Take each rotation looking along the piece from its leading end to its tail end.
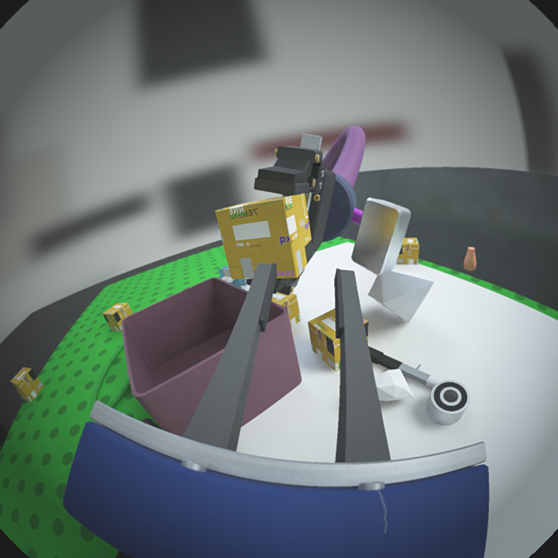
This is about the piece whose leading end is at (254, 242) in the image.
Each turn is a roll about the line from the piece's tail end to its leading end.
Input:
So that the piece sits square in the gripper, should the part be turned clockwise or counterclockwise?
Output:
Clockwise
